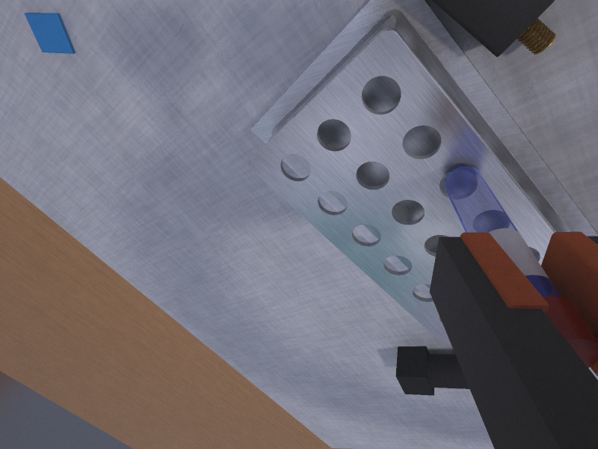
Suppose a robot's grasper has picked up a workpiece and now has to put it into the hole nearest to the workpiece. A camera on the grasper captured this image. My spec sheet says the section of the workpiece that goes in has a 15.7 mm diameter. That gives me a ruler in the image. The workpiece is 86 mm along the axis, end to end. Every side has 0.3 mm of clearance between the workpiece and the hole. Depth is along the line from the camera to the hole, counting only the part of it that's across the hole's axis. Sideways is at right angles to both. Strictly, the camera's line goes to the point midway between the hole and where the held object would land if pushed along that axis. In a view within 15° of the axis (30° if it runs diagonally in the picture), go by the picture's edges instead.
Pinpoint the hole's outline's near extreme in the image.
[456, 170]
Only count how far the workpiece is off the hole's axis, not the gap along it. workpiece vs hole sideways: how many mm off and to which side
1.6 mm, right
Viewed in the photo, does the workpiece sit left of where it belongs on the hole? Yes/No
No
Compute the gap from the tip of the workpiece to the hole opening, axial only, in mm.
3.4 mm
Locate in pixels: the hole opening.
[458, 185]
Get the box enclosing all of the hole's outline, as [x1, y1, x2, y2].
[439, 169, 477, 199]
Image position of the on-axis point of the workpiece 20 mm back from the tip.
[476, 206]
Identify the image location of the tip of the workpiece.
[461, 180]
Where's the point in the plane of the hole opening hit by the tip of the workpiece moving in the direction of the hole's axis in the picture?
[460, 176]
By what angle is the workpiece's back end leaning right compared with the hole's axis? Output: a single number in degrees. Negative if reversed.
12
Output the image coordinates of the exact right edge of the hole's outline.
[477, 182]
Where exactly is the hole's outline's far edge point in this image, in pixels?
[460, 199]
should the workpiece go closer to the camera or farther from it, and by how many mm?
farther from the camera, 4.6 mm
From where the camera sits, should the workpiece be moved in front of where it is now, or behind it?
behind
